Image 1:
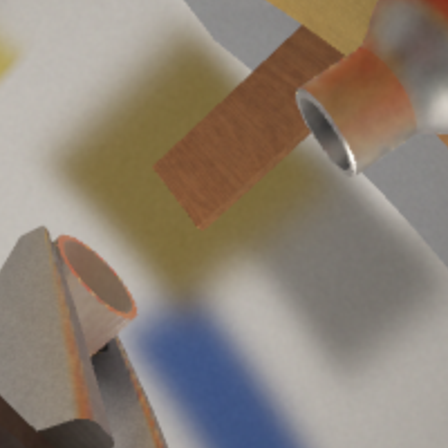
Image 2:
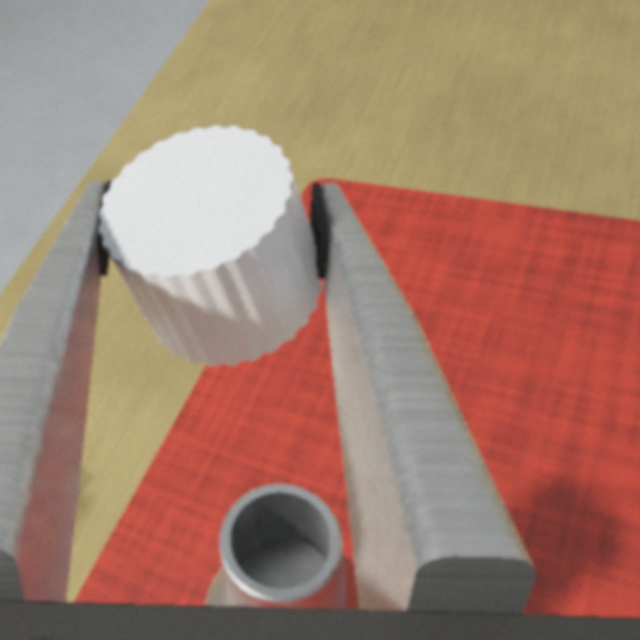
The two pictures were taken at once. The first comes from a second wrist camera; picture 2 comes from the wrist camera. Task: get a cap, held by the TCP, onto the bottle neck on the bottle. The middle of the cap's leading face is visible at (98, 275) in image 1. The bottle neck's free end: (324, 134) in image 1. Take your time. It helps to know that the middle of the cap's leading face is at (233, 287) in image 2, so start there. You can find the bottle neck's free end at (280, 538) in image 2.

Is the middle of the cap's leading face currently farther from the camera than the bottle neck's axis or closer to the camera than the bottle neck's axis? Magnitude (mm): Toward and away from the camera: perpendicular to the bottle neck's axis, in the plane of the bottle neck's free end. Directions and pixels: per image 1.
6.1 mm farther

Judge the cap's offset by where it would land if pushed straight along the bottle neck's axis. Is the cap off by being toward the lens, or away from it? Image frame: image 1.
Away from the lens, 6.1 mm.

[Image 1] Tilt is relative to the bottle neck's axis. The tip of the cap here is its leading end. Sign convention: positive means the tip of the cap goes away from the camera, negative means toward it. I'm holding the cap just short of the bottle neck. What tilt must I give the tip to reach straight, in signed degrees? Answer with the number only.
2

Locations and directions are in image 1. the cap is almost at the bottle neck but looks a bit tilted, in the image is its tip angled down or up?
its tip is angled up.

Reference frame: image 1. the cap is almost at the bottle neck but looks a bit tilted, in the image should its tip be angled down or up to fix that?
its tip should be angled down.

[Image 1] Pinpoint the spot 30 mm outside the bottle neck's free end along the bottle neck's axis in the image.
(225, 199)

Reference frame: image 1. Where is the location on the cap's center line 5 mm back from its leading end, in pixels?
(85, 287)

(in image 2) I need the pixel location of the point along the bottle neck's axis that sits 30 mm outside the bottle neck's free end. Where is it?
(268, 453)

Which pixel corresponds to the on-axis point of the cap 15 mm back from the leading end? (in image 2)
(207, 228)

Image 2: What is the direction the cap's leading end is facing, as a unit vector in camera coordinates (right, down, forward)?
[0.31, 0.72, 0.62]

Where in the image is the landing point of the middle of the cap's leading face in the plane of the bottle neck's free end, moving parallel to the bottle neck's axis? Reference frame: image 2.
(266, 514)

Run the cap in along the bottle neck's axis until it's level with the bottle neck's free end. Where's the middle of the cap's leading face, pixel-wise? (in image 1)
(318, 134)
